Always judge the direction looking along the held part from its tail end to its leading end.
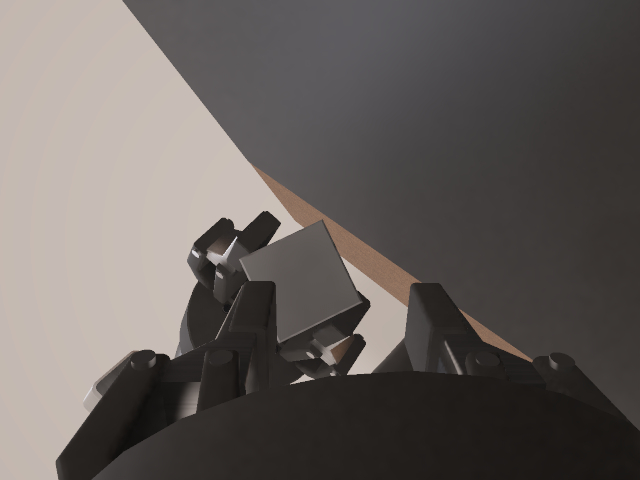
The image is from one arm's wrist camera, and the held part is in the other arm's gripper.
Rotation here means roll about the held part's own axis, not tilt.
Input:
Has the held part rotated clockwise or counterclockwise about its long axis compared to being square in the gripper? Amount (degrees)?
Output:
23° counterclockwise
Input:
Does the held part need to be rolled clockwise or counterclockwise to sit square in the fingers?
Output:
Clockwise
